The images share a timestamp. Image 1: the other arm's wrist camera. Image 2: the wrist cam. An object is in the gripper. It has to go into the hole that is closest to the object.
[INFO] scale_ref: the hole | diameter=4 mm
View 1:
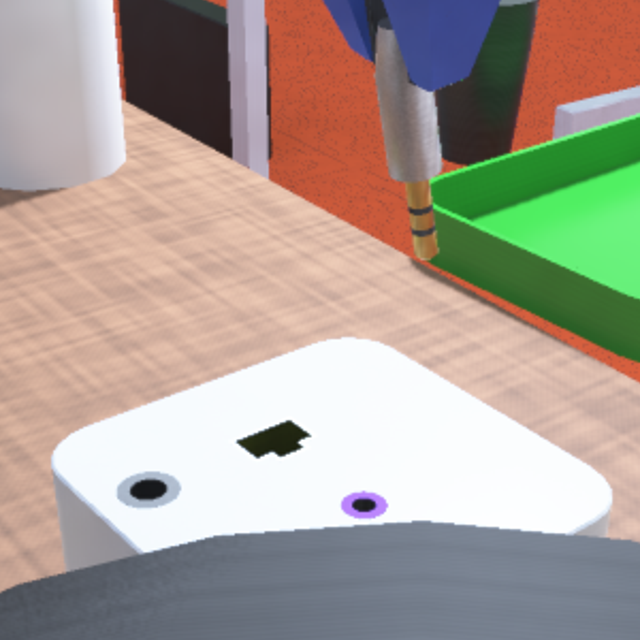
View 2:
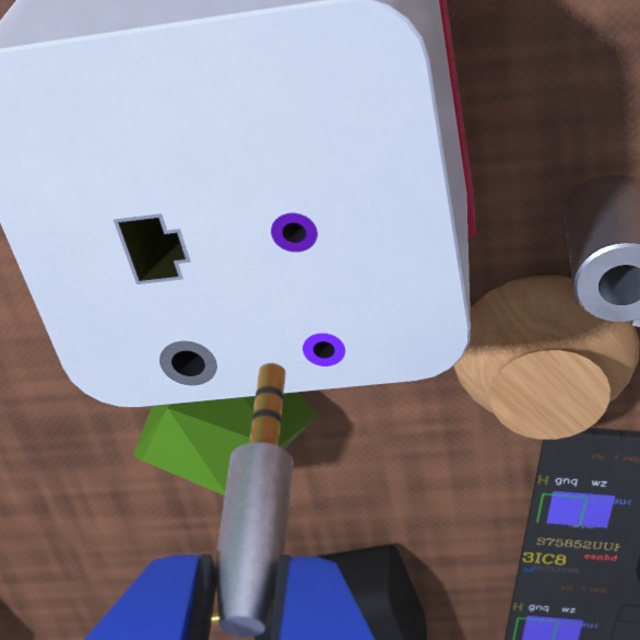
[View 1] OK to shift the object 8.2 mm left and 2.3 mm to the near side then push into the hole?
Not yet. Tilt the object's rear end 9 deg right and 7 deg to the far side, pivoting on its tip. Then make that move, and guide it straight in.
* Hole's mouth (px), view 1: x=364, y=505
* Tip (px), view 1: x=426, y=255
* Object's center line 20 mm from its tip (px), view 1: x=410, y=129
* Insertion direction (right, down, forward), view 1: [-0.04, 0.85, 0.52]
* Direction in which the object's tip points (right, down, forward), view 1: [0.11, 0.78, 0.62]
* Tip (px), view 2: x=272, y=368
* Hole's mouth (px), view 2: x=294, y=232
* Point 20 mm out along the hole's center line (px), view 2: x=279, y=306
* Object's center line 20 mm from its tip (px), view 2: x=256, y=503
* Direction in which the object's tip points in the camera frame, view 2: [0.04, -0.74, 0.68]
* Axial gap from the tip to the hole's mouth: 43.7 mm
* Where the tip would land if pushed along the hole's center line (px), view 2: x=306, y=190
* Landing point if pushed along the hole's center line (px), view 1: x=414, y=498
